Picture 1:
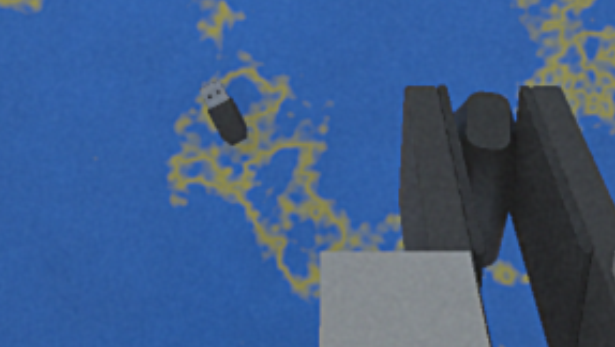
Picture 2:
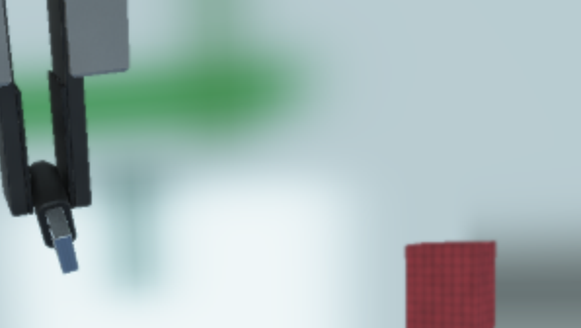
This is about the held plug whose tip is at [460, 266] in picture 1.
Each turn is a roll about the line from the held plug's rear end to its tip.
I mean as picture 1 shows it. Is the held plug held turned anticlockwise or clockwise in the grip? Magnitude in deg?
Clockwise, 9°
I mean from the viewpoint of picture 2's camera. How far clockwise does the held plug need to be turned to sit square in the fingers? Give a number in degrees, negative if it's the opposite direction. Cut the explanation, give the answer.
9
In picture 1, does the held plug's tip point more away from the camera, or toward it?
Away
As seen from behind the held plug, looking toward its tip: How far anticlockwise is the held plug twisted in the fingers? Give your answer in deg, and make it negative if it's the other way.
-9
